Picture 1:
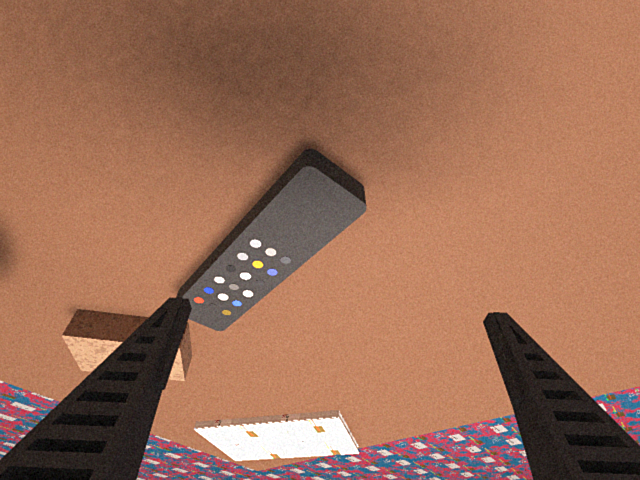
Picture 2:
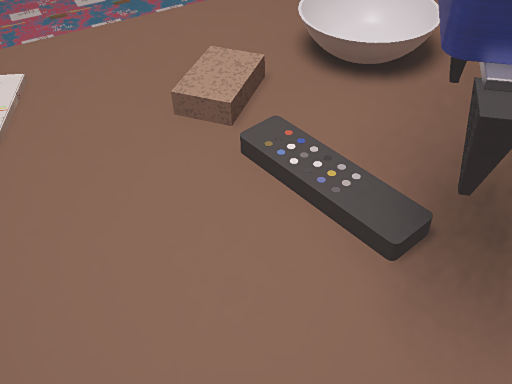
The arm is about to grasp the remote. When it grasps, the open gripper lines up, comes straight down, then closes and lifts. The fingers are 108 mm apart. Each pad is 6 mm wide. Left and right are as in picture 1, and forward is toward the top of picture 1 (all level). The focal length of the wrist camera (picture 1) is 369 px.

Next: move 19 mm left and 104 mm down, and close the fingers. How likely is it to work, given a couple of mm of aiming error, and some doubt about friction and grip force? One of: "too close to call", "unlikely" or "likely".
unlikely

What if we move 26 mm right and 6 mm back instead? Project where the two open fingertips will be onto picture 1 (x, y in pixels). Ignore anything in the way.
(264, 314) and (550, 327)

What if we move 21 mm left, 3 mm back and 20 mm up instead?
(112, 356) and (437, 371)

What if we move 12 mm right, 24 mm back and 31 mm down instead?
(245, 280) and (474, 291)

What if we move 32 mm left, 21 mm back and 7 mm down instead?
(131, 319) and (388, 331)

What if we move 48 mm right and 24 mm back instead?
(321, 340) and (583, 352)

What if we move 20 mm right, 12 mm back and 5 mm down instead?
(250, 312) and (521, 325)

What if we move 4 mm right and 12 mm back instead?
(209, 322) and (486, 334)
